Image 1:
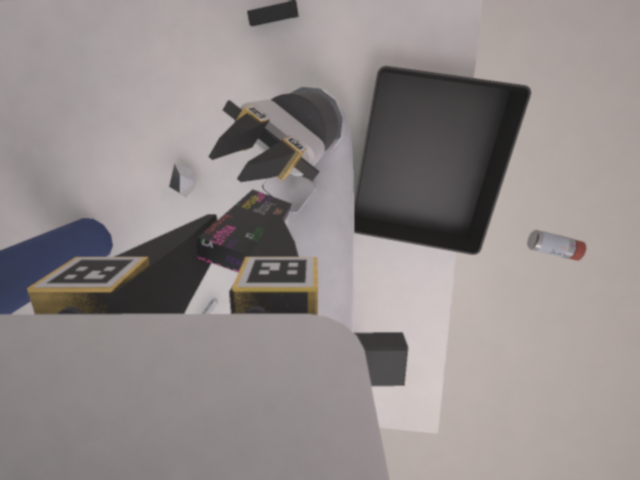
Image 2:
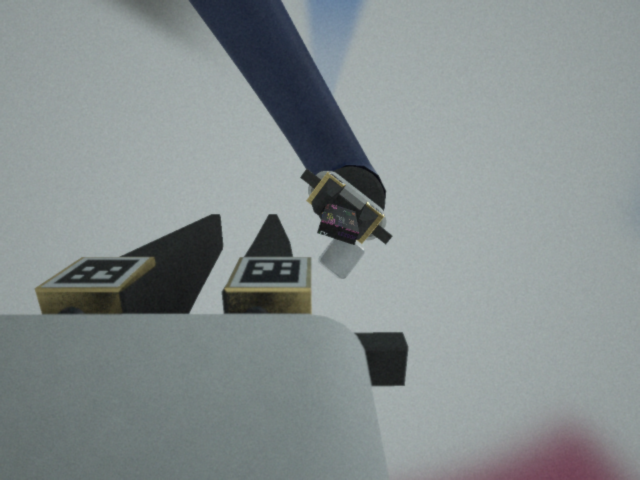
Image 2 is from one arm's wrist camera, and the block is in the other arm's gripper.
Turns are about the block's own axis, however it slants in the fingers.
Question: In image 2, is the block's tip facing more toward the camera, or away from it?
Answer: Toward
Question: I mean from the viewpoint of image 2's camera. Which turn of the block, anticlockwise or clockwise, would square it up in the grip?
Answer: Clockwise
